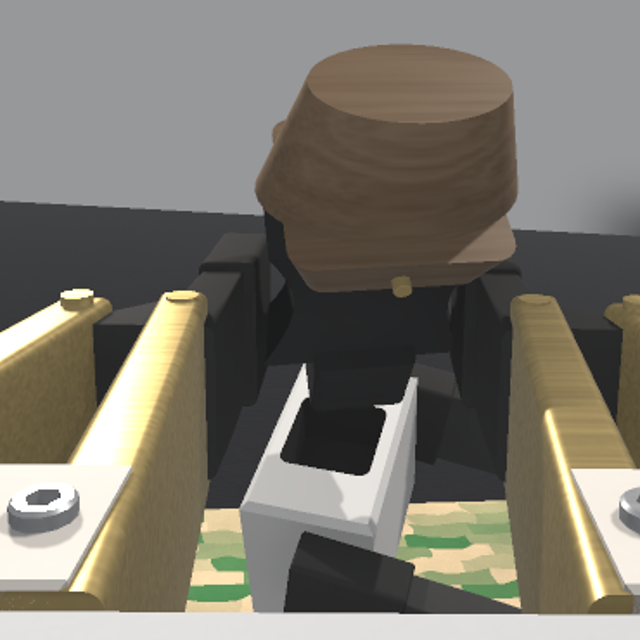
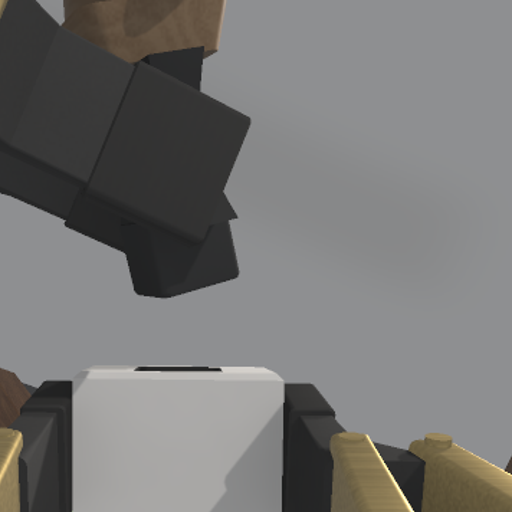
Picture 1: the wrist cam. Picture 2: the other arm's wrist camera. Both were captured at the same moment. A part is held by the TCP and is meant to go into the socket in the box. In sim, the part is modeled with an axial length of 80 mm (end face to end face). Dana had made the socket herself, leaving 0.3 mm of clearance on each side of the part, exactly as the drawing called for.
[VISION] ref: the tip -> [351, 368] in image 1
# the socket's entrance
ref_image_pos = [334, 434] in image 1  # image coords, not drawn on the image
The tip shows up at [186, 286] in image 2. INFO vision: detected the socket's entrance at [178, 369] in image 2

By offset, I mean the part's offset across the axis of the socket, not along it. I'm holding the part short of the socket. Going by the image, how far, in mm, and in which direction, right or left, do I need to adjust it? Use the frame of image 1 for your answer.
4 mm, left
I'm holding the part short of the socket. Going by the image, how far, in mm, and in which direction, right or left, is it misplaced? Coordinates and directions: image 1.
4 mm, right
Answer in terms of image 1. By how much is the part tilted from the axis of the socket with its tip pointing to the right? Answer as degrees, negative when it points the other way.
-7
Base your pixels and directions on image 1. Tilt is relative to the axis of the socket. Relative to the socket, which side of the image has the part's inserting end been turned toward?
Left
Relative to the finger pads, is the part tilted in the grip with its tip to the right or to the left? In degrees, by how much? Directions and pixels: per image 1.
7° left
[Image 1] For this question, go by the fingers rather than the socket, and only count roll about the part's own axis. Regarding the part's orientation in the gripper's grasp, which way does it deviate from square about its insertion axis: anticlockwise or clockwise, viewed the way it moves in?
Anticlockwise
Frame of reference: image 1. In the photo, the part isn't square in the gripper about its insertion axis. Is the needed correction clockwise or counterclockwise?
Clockwise
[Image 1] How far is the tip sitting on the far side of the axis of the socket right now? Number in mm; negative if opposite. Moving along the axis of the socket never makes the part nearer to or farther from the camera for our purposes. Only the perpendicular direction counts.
0
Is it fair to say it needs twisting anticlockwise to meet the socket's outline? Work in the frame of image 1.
No
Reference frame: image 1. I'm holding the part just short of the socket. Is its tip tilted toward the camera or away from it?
Away from the camera.
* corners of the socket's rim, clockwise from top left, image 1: [304, 394], [388, 409], [367, 477], [277, 460]
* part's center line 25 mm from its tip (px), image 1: [365, 300]
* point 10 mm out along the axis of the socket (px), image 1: [333, 402]
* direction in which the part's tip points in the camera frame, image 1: [-0.13, 0.65, 0.74]
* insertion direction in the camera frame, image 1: [0.00, 0.84, 0.55]
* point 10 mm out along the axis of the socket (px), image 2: [179, 327]
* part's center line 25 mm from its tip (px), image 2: [162, 178]
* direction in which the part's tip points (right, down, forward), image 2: [0.22, 0.94, 0.25]
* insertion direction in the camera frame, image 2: [-0.01, 1.00, 0.06]
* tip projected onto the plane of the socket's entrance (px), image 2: [185, 370]
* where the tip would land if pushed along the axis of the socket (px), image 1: [353, 431]
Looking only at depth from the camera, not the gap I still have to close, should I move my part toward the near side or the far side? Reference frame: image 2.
Toward the far side.
